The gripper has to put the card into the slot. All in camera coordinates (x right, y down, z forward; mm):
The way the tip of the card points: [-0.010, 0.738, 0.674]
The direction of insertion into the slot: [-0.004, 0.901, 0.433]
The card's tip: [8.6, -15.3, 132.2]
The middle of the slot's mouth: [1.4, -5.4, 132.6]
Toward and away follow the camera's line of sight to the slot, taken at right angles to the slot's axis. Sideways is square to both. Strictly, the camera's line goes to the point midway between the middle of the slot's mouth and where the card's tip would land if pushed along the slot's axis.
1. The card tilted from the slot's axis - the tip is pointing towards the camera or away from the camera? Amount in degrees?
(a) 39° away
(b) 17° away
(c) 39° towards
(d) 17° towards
b
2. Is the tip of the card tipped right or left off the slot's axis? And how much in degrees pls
left, 1°
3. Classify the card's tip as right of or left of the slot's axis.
right
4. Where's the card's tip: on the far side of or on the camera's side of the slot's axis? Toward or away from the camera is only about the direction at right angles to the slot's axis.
far side
